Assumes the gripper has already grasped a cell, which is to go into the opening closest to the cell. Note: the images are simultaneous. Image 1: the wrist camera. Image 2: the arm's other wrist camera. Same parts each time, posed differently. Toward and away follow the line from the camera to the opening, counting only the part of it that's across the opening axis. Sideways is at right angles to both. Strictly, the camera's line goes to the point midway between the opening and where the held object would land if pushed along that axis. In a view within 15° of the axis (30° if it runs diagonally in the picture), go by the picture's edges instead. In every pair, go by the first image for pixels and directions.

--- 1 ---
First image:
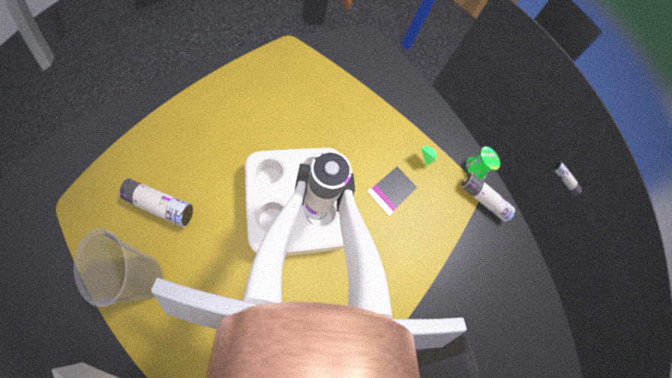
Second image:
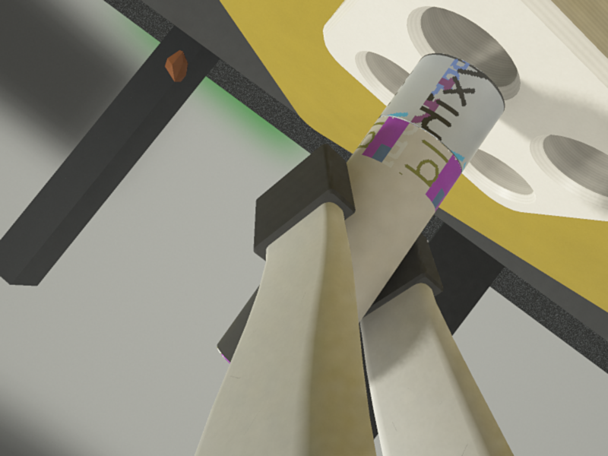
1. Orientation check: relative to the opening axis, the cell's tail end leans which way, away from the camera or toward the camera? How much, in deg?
toward, 4°

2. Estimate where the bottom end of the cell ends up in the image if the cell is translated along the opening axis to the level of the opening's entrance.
[315, 208]

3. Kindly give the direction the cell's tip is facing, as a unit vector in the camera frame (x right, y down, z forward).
[-0.18, 0.33, 0.93]

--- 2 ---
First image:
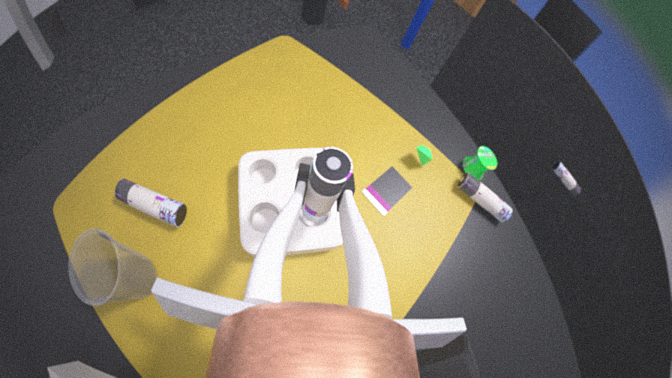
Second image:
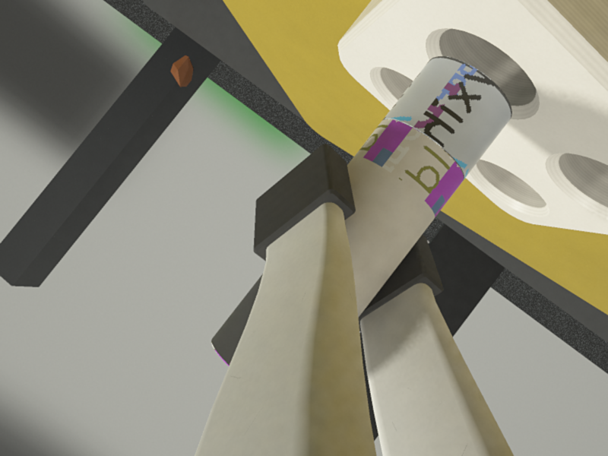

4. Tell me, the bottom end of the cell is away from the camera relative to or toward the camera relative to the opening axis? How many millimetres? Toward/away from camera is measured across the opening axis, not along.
0.0 mm

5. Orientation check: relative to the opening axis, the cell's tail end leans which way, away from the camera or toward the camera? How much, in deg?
0°

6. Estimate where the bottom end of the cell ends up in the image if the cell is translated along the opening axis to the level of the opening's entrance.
[314, 211]

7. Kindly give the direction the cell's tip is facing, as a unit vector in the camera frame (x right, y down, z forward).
[-0.20, 0.39, 0.90]

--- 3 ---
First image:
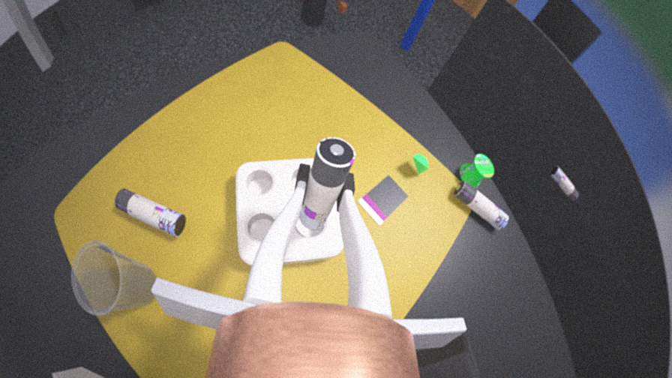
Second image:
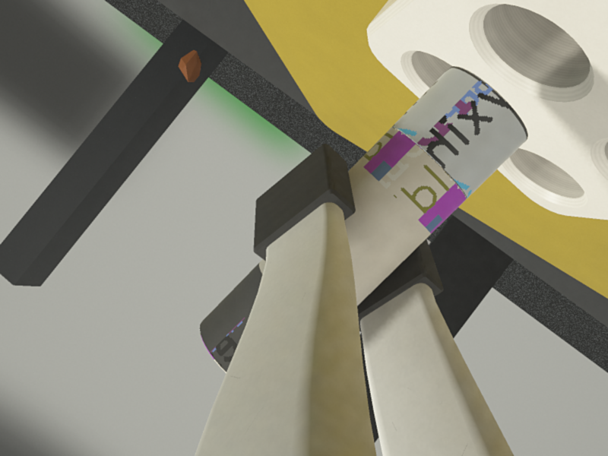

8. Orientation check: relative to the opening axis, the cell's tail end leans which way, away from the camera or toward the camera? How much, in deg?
away, 12°

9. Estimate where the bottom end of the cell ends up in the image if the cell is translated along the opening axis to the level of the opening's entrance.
[311, 222]

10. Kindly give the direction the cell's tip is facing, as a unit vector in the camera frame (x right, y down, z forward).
[-0.24, 0.56, 0.79]

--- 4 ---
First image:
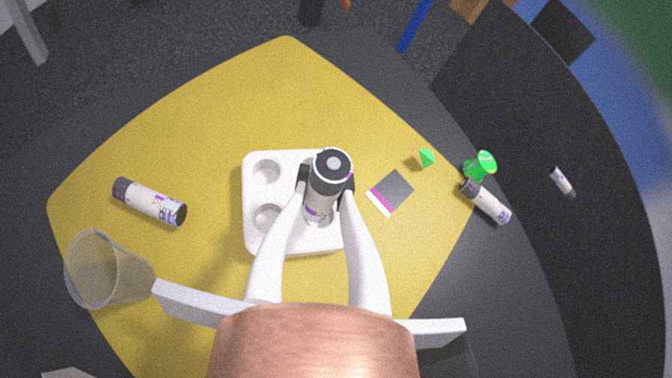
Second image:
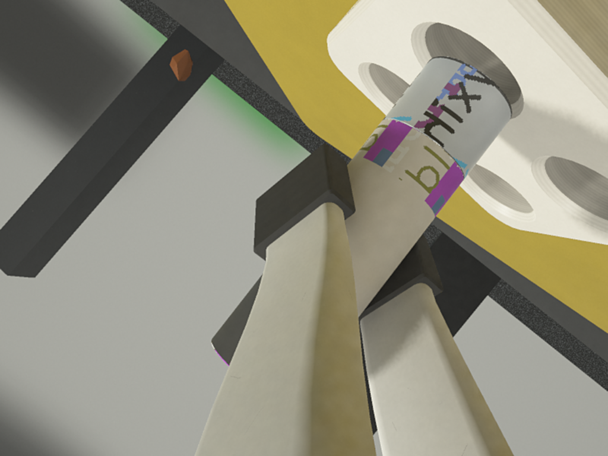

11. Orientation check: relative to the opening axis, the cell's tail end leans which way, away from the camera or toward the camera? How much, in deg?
toward, 2°

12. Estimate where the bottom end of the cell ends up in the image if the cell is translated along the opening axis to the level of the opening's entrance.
[314, 210]

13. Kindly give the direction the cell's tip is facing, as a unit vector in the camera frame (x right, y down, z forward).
[-0.20, 0.39, 0.90]

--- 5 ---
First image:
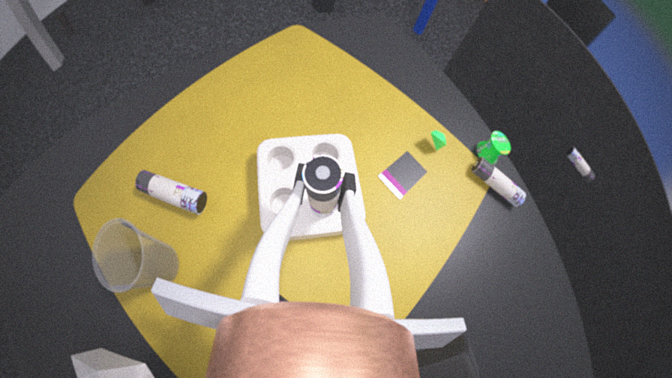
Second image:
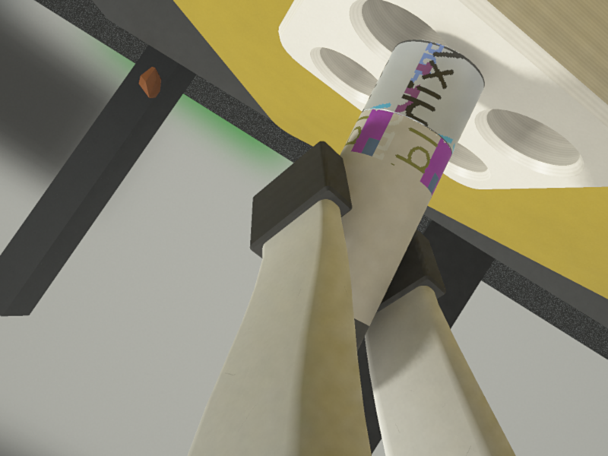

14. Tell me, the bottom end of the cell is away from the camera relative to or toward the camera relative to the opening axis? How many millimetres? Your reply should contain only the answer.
toward, 9.5 mm

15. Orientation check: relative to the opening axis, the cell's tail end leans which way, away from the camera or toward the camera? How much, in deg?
toward, 6°

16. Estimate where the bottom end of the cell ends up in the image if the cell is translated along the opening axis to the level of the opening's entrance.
[323, 205]

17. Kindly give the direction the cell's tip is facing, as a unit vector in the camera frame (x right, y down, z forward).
[-0.04, 0.27, 0.96]
